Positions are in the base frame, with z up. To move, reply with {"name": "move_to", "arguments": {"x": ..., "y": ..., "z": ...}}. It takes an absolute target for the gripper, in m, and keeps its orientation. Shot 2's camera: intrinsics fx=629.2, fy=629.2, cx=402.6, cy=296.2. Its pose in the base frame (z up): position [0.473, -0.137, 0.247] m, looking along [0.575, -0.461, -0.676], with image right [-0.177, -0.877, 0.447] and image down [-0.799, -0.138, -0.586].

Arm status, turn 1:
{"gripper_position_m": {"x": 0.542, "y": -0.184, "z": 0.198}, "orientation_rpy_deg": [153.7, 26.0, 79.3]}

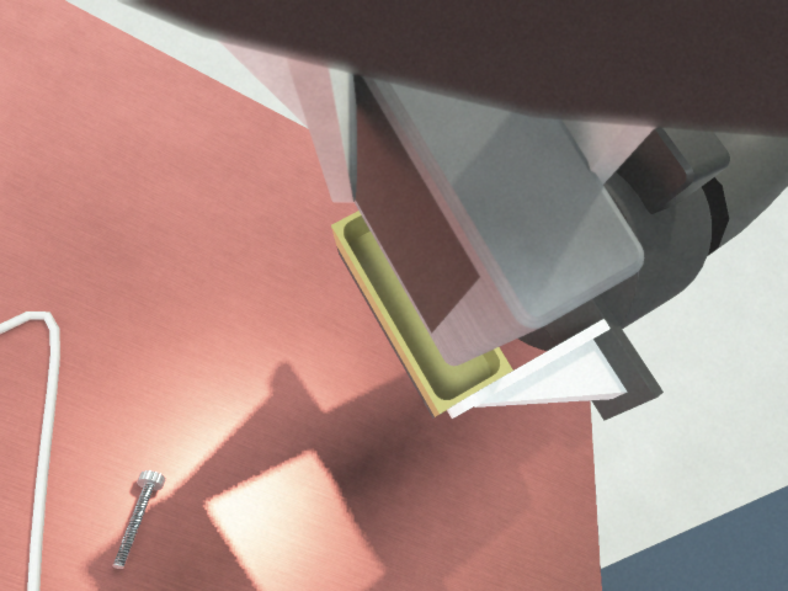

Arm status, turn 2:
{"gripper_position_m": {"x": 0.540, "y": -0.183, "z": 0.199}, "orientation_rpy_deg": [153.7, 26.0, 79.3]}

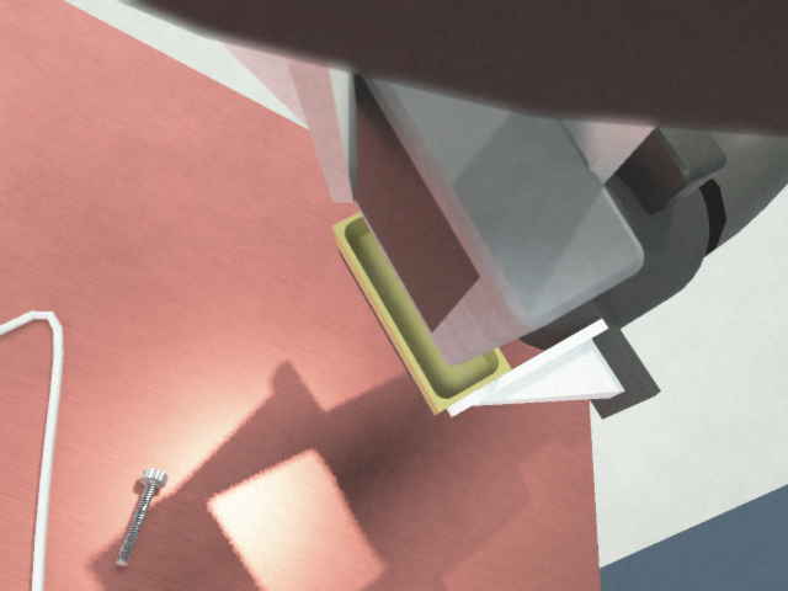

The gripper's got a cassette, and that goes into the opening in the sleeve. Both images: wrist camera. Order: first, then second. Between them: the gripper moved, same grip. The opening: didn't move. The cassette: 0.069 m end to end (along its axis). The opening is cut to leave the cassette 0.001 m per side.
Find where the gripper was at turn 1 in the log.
{"x": 0.542, "y": -0.184, "z": 0.198}

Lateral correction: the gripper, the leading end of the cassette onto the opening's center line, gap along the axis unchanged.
{"name": "move_to", "arguments": {"x": 0.537, "y": -0.184, "z": 0.198}}
